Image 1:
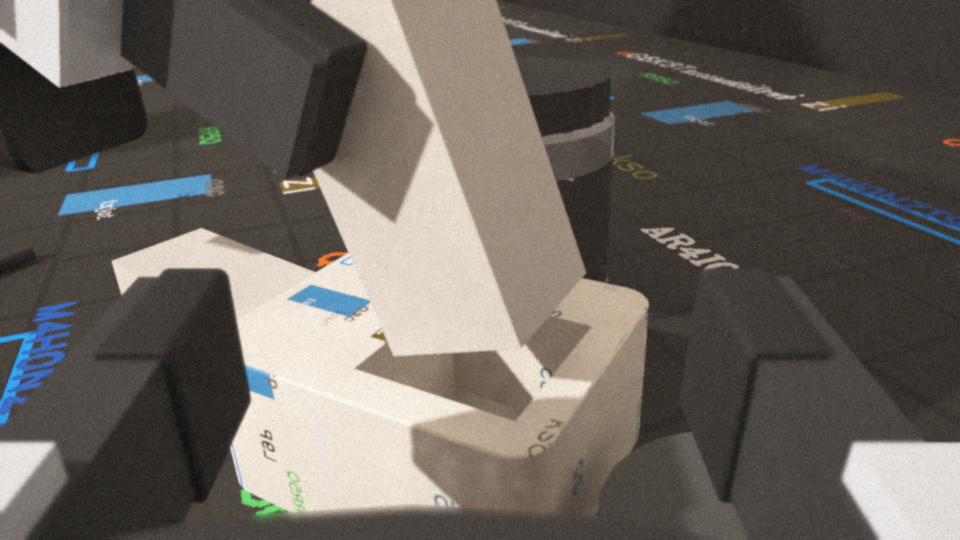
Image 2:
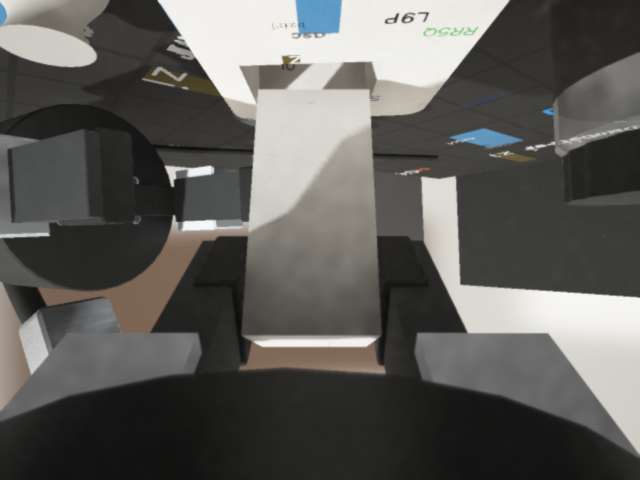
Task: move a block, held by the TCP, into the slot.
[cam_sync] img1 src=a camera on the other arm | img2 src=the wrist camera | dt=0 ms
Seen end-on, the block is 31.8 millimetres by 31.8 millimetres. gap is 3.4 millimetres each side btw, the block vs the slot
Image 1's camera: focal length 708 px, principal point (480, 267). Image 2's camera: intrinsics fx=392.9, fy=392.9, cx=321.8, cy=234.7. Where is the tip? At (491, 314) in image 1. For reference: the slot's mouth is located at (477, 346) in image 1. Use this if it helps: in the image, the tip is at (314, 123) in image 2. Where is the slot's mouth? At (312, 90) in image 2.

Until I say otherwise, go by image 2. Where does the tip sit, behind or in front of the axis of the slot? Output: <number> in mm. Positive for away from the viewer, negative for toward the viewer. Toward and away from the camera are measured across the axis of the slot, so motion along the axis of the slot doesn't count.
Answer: +3.8
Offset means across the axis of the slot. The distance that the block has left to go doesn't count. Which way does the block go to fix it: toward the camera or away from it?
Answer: Toward the camera, 3.8 mm.
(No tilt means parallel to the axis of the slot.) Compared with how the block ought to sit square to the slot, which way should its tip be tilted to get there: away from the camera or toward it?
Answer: Toward it
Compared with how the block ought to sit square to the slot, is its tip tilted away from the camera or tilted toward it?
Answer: Away from the camera
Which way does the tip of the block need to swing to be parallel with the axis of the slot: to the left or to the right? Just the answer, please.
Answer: left
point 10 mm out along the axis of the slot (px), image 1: (475, 307)
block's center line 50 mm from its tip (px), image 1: (405, 86)
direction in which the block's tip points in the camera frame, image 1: [0.34, 0.89, 0.29]
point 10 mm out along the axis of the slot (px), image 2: (313, 122)
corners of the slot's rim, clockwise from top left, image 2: (238, 65), (383, 60), (366, 109), (260, 112)
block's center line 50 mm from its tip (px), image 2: (313, 273)
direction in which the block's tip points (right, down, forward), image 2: [0.00, -0.94, 0.34]
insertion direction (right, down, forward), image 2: [-0.04, -1.00, 0.01]
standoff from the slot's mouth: 9.1 mm
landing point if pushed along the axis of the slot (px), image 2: (313, 95)
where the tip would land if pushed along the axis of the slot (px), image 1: (493, 350)
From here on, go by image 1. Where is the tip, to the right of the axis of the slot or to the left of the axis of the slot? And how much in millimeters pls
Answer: right, 3.4 mm
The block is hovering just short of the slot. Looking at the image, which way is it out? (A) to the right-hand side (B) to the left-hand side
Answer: A
